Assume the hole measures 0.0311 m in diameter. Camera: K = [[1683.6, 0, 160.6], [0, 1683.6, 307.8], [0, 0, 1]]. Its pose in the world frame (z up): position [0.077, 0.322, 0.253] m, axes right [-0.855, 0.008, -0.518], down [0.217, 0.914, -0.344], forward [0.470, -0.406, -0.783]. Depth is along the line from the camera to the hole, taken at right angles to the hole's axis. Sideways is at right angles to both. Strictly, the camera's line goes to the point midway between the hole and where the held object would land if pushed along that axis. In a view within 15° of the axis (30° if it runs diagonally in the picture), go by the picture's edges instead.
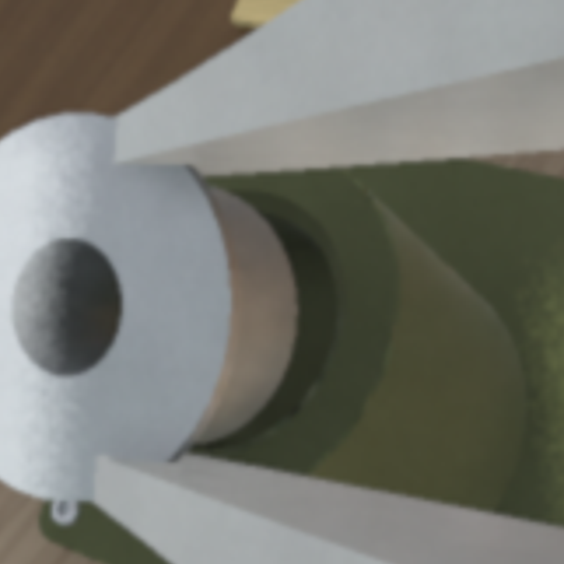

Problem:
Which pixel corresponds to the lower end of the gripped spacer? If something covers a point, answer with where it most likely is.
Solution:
[183, 314]
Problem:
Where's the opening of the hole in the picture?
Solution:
[215, 322]
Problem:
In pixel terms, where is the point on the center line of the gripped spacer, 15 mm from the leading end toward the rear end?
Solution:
[108, 309]
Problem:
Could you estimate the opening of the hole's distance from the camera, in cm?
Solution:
20.6 cm
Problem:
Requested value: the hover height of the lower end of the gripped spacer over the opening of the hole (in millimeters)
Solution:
8.7
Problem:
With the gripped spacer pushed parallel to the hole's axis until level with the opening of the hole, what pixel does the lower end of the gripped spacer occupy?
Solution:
[219, 338]
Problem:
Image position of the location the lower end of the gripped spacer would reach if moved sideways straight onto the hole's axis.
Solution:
[179, 297]
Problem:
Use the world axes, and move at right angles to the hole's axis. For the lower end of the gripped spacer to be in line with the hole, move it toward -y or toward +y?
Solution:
-y
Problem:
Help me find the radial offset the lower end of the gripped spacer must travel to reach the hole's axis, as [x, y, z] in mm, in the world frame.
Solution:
[0.5, -2.2, 0.0]
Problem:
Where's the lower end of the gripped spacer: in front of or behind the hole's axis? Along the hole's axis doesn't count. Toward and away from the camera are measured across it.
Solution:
In front
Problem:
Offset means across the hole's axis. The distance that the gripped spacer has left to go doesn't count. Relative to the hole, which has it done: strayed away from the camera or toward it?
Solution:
toward
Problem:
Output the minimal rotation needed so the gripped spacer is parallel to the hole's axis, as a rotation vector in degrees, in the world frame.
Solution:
[17, -5, 0]
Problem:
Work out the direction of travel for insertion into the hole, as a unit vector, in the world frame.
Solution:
[0.00, 0.00, -1.00]
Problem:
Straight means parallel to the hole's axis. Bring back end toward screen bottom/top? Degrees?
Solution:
Toward screen top, 16°
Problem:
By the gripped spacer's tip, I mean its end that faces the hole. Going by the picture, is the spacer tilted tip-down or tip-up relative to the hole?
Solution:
tip-up
